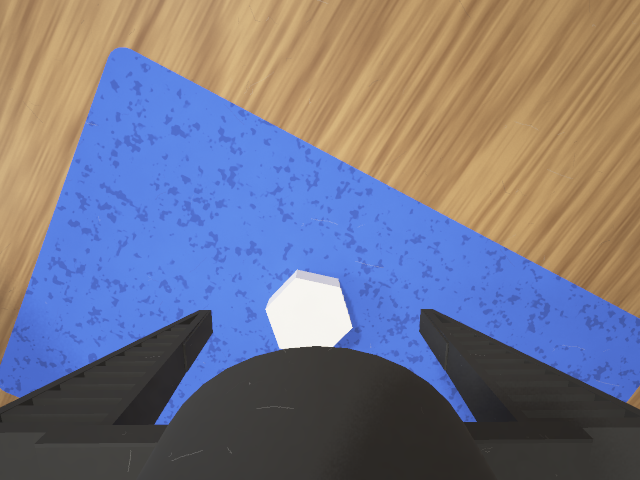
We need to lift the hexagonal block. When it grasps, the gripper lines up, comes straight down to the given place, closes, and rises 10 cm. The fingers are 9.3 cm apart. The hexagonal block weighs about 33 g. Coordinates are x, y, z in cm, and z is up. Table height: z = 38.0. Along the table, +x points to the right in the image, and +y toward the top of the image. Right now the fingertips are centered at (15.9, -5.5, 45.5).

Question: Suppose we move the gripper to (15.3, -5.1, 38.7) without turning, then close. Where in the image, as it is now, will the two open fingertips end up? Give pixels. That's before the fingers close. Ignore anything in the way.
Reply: (234, 269) and (377, 269)

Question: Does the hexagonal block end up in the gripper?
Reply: No
